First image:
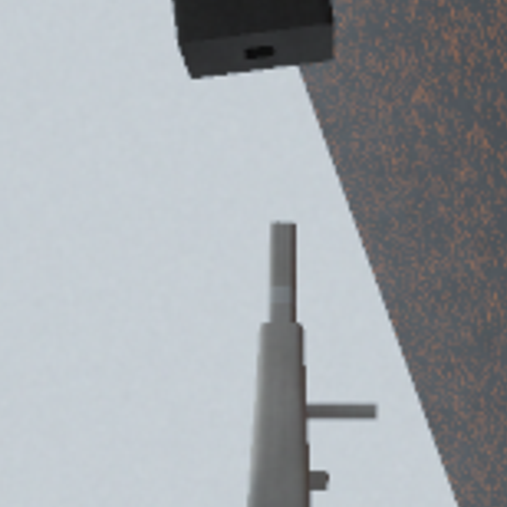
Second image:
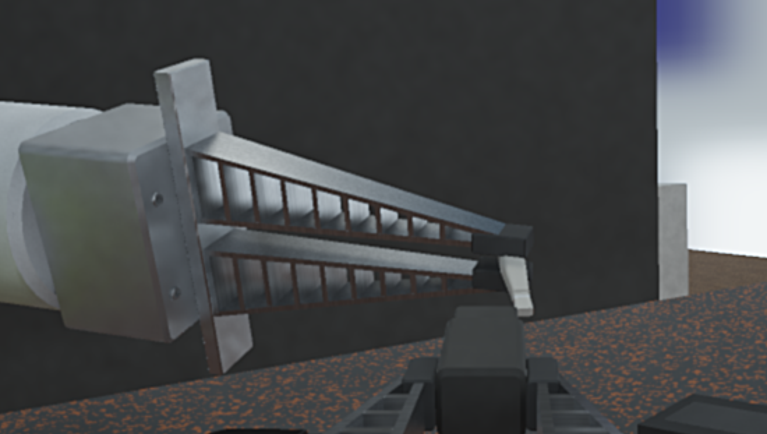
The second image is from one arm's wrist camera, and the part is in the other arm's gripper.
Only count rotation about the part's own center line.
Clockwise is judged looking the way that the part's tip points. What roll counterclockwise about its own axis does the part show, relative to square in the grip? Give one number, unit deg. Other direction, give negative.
0
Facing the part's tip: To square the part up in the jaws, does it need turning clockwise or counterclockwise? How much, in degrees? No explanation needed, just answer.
0°
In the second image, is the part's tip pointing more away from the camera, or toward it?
toward
